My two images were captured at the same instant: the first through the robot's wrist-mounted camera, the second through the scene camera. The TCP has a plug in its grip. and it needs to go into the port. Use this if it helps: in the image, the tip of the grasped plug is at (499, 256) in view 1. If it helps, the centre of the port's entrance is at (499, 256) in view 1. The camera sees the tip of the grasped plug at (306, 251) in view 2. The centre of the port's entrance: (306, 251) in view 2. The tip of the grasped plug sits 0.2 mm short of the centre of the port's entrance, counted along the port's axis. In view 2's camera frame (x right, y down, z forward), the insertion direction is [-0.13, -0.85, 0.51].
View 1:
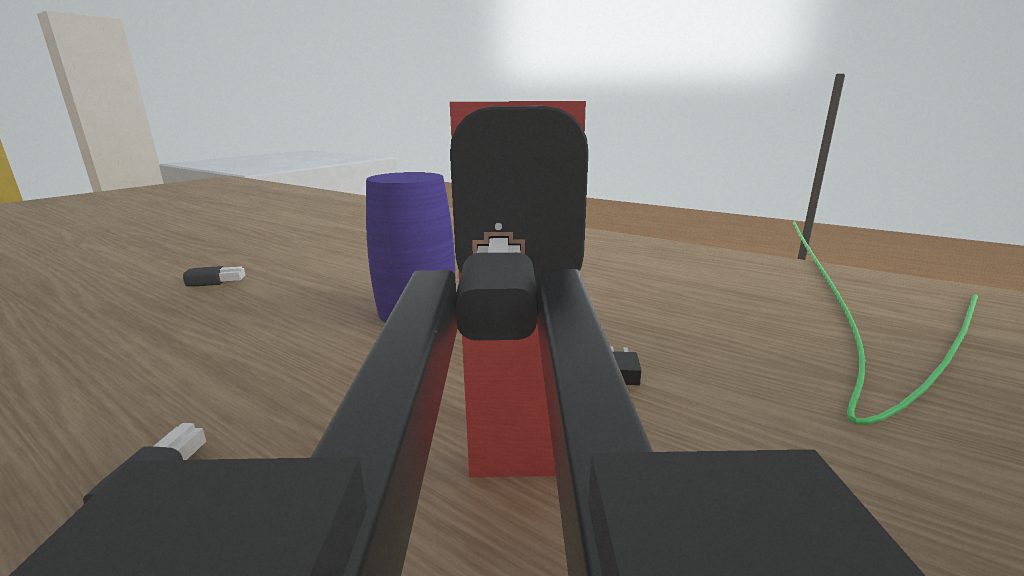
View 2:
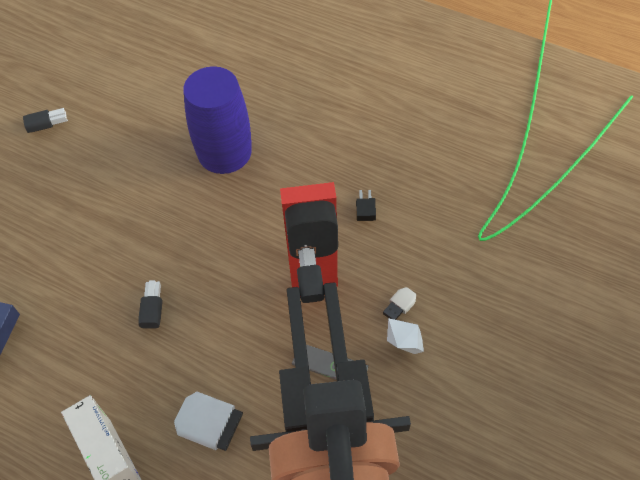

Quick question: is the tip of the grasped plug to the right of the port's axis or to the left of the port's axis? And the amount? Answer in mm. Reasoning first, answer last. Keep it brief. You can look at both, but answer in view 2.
Tip at (306, 251), port at (306, 251)
Gap along the axis ≈ 0.2 mm
Pushed straight in, it lands at (306, 251)
Its miss has a component of 0.1 px right
Scale that way ≈ 1.35 px/mm
Offset = 0.1 / 1.35 = 0.1 mm
Final answer: 0.1 mm right
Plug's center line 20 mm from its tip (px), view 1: (498, 281)
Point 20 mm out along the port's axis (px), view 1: (497, 281)
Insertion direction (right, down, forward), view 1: [-0.02, -0.35, 0.94]
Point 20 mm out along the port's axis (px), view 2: (309, 274)
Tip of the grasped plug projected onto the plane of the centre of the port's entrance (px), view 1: (499, 256)
